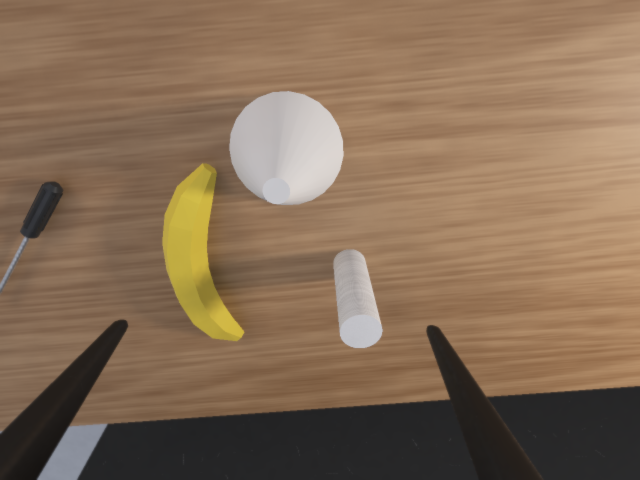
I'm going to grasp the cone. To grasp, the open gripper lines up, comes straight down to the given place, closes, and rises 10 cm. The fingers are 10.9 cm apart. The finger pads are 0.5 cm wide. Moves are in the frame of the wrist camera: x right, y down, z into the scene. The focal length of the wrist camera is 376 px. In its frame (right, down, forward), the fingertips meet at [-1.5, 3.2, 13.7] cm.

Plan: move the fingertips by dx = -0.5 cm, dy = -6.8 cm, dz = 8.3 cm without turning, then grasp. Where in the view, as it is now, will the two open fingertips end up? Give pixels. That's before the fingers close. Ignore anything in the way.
[191, 174] and [377, 180]

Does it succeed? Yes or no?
Yes

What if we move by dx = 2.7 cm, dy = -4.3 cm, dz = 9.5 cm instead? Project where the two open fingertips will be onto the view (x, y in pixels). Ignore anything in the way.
[251, 219] and [426, 224]

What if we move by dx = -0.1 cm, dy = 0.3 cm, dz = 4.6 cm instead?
[173, 309] and [397, 313]

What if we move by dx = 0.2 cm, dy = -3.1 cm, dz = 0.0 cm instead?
[132, 237] and [430, 244]
